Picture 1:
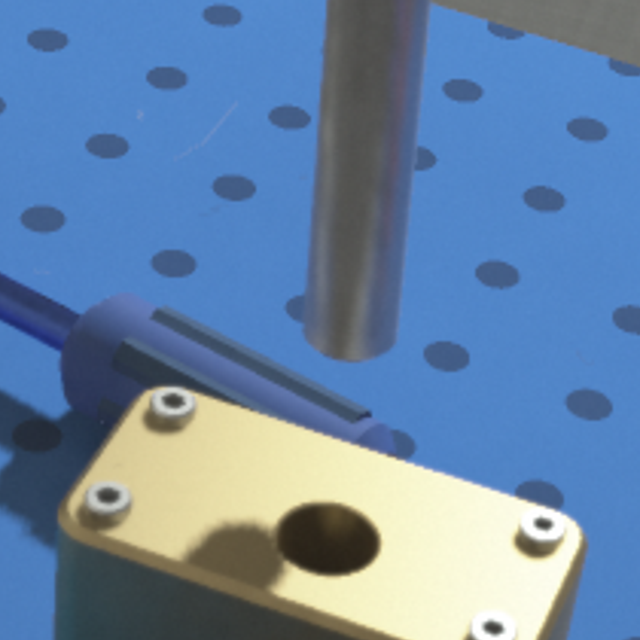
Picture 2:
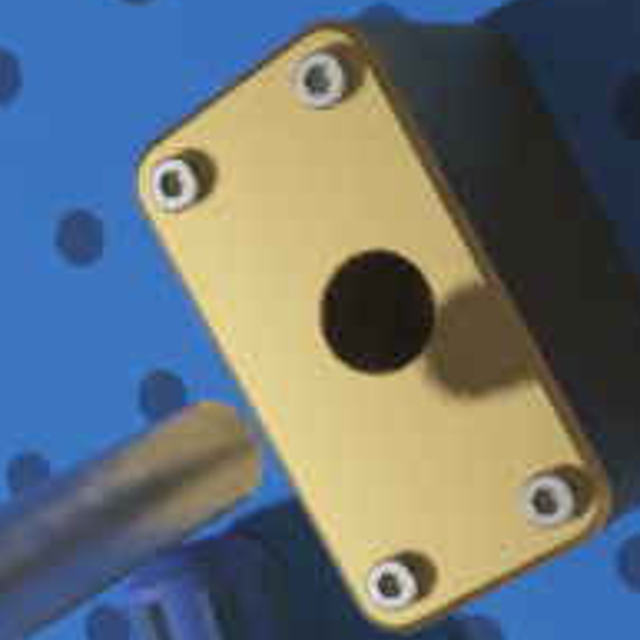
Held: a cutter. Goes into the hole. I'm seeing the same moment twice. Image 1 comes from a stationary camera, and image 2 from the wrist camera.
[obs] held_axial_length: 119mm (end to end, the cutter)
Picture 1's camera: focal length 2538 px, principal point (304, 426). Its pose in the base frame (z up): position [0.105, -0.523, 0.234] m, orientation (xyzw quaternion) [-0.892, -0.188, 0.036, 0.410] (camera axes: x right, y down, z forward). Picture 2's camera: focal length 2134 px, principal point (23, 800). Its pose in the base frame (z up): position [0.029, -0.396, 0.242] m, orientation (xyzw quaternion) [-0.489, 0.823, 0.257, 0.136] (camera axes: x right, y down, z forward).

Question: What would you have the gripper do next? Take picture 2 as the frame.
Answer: Swing the cutter's tail end 4.5 degrees up in the image and 3.9 degrees closer to the camera, pivoting on its leading end. Move the cutter 7.8 mm up in the image and 13.6 mm closer to the camera. Then guide it straight in.
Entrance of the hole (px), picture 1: (327, 538)
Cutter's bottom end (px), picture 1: (349, 340)
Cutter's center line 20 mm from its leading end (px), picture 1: (362, 188)
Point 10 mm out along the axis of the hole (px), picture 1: (336, 473)
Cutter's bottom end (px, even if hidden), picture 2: (216, 453)
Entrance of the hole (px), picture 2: (376, 312)
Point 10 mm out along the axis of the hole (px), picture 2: (341, 323)
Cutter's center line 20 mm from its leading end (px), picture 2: (120, 509)
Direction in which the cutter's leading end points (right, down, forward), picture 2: [0.50, -0.38, 0.78]
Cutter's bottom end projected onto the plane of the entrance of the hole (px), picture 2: (279, 429)
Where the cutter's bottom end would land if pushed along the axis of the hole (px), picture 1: (335, 446)
